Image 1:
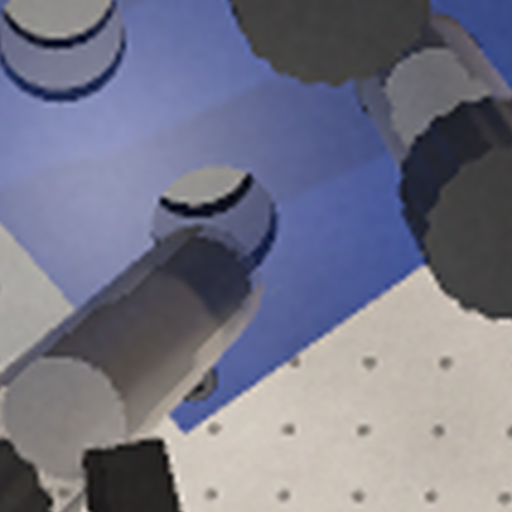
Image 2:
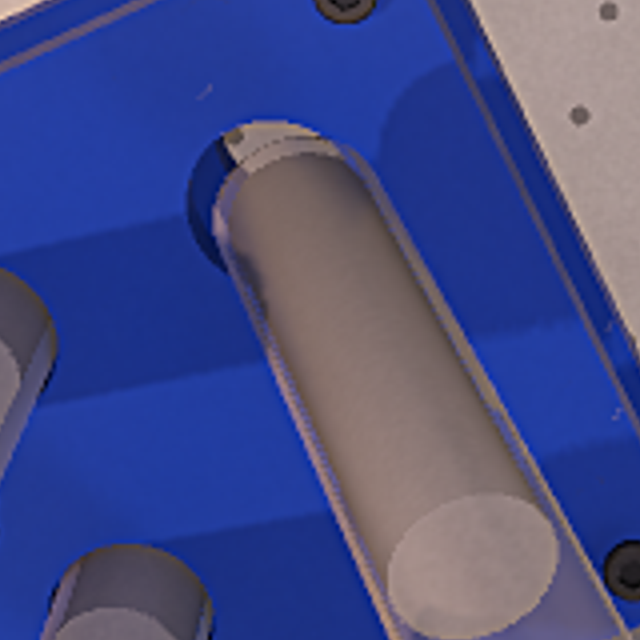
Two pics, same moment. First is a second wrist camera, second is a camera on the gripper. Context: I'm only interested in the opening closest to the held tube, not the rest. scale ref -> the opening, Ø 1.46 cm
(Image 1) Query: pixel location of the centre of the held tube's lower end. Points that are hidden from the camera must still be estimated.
[204, 283]

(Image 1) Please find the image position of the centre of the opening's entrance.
[214, 225]

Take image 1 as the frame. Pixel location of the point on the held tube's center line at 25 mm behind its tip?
[142, 342]

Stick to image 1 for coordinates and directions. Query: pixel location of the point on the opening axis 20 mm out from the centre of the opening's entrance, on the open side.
[230, 290]

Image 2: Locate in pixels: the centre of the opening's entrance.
[273, 206]

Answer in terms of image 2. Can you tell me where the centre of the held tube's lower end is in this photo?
[295, 208]

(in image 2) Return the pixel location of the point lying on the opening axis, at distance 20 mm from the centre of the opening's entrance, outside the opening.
[252, 283]

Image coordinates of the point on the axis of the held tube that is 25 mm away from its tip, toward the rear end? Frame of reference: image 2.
[374, 367]

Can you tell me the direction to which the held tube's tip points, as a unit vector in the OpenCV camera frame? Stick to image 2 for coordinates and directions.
[-0.31, -0.54, 0.78]

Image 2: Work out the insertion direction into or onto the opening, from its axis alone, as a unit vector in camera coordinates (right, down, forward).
[-0.03, -0.39, 0.92]

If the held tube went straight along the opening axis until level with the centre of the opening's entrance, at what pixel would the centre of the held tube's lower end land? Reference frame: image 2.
[304, 173]

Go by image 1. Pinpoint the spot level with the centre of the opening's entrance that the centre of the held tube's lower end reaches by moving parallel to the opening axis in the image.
[197, 252]

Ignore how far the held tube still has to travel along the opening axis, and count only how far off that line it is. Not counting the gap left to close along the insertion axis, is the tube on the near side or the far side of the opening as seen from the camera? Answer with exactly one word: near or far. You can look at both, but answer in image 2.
near

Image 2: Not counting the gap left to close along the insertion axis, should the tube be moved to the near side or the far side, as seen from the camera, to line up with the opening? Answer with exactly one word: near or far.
far

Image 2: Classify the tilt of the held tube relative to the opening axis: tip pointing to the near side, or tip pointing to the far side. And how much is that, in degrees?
6° to the near side

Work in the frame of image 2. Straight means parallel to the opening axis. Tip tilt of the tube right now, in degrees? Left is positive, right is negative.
+20°

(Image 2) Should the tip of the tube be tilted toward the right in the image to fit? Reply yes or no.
yes

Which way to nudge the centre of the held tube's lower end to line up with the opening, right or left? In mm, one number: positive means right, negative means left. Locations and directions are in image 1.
2.7

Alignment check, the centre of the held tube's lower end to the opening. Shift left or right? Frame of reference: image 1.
Right

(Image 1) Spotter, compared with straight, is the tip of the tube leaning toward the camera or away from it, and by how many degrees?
Away from the camera, 12°
